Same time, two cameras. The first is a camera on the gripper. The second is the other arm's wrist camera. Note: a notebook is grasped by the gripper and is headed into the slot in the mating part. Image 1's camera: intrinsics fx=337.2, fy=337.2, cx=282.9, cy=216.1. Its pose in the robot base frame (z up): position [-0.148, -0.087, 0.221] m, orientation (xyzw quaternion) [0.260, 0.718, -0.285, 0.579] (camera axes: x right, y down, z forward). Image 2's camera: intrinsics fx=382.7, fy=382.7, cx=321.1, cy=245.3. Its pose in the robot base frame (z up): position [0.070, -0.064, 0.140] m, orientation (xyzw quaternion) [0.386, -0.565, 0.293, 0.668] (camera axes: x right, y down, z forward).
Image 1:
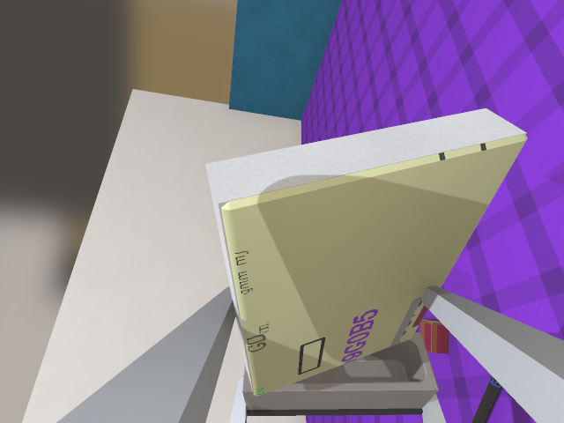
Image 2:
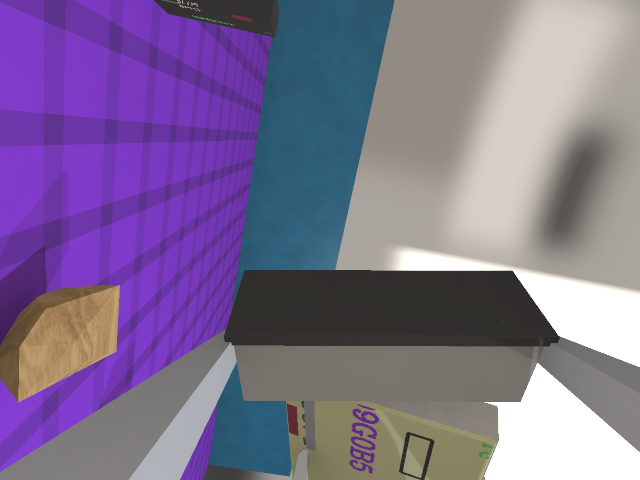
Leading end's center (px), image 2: (385, 390)
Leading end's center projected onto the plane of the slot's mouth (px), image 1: (328, 360)
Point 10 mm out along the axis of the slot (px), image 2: (374, 389)
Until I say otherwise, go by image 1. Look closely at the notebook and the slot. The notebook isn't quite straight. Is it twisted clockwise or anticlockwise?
anticlockwise
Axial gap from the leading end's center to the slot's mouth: 9.9 mm
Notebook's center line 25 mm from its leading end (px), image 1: (338, 317)
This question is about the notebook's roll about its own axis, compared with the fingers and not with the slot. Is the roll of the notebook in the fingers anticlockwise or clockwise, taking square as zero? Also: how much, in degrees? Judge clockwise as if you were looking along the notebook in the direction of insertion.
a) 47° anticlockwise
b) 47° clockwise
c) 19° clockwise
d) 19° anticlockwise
d
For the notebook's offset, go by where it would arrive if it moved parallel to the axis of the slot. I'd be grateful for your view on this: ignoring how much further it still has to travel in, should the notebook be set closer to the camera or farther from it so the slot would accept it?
farther
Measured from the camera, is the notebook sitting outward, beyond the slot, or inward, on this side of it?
Inward
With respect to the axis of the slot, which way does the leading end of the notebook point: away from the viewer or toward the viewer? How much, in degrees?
0°
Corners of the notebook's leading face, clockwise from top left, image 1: (246, 364), (395, 312), (410, 337), (255, 395)
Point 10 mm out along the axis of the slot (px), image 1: (340, 348)
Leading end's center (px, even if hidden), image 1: (331, 350)
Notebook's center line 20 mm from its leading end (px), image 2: (380, 428)
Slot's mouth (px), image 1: (337, 359)
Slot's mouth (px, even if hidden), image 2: (376, 367)
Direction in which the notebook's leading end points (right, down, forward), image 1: [0.00, 0.71, 0.70]
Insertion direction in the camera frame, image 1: [0.00, 0.71, 0.70]
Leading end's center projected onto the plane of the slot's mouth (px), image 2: (388, 369)
